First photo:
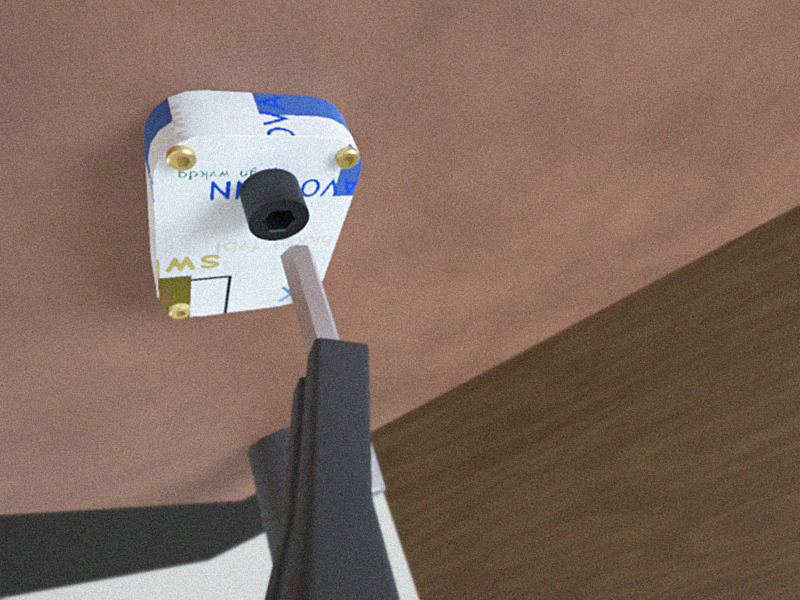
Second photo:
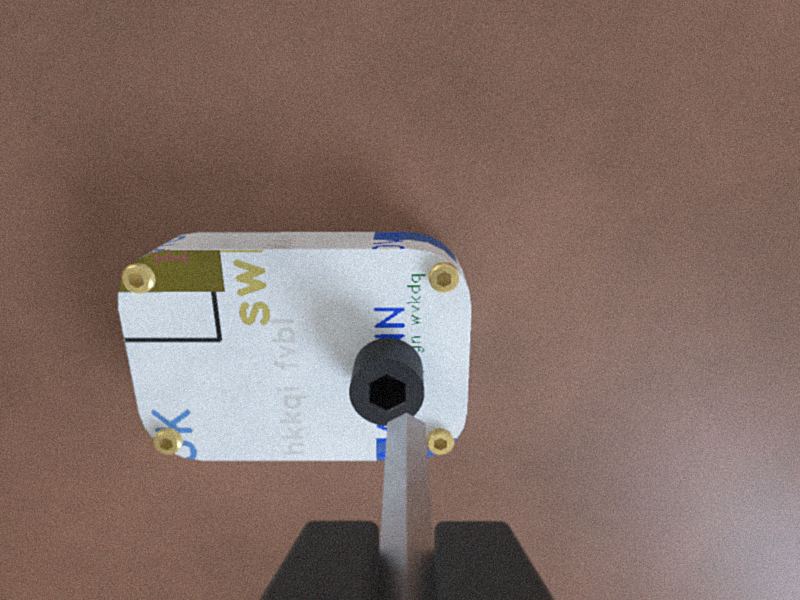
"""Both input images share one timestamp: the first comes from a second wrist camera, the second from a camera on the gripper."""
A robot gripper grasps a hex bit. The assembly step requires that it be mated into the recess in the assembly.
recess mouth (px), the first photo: x=279, y=221
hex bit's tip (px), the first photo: x=296, y=253
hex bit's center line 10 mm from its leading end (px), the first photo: x=307, y=291
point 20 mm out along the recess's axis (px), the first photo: x=302, y=292
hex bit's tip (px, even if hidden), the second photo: x=406, y=430
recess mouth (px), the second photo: x=386, y=393
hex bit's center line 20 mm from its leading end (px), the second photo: x=406, y=514
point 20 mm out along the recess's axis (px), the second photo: x=382, y=460
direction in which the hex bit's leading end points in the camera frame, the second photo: [0.01, -0.32, 0.95]
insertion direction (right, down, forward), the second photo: [0.01, -0.34, 0.94]
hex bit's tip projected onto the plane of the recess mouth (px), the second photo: x=406, y=393
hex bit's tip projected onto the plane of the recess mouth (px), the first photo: x=282, y=210
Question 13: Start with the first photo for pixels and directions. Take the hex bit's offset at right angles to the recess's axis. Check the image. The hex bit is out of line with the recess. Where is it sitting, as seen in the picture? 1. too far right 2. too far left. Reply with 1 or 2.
1
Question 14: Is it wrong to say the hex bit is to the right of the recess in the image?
No
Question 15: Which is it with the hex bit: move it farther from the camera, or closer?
Move it farther from the camera, 3.4 mm.
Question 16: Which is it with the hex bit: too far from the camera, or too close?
Too close to the camera, 3.4 mm.
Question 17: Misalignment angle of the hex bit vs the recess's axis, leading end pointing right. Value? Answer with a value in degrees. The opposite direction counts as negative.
1.6
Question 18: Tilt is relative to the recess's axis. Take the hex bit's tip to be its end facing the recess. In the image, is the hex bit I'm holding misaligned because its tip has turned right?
Yes
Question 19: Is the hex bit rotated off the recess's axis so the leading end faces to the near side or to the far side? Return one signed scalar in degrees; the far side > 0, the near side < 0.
0.6
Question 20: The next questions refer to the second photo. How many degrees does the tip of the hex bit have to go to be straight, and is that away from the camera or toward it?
1.7°, toward the camera
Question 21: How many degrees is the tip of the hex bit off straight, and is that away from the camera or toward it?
1.7°, away from the camera
